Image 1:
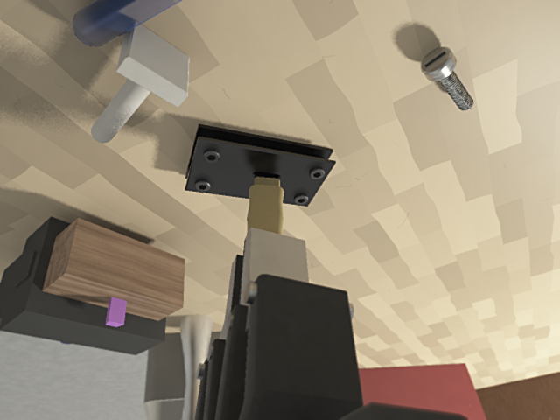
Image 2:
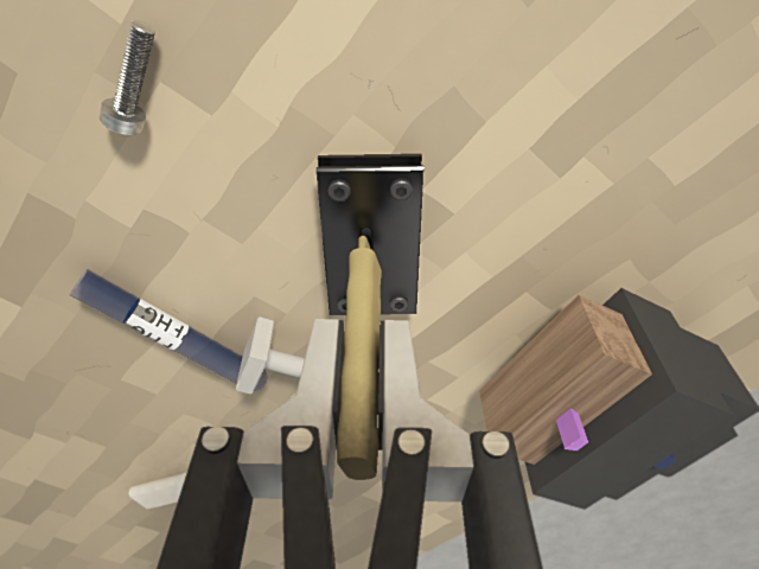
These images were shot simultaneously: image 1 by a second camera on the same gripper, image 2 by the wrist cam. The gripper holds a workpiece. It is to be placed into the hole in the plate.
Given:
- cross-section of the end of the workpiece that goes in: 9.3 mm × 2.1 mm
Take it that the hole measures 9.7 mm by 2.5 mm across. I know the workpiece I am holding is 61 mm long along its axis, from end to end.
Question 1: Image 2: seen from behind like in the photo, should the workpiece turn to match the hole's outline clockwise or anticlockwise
clockwise

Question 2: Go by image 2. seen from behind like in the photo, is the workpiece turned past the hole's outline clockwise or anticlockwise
anticlockwise

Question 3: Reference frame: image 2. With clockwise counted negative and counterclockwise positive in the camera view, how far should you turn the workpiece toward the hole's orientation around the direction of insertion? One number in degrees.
-14°

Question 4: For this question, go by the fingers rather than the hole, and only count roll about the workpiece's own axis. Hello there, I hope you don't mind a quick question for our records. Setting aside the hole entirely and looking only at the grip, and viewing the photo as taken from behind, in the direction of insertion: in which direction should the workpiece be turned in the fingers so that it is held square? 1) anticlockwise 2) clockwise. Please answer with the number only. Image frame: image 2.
2

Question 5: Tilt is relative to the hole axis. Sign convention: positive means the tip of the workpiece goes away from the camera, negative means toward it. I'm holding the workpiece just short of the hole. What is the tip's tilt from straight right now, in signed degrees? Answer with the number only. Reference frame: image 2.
-8

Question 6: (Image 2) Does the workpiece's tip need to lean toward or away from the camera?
It needs to lean away from the camera.

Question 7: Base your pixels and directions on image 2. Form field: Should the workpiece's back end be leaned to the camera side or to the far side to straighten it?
The back end should be leaned 8° to the camera side.

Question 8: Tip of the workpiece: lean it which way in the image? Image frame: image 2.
Left

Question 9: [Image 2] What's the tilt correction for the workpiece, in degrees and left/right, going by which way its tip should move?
2° left
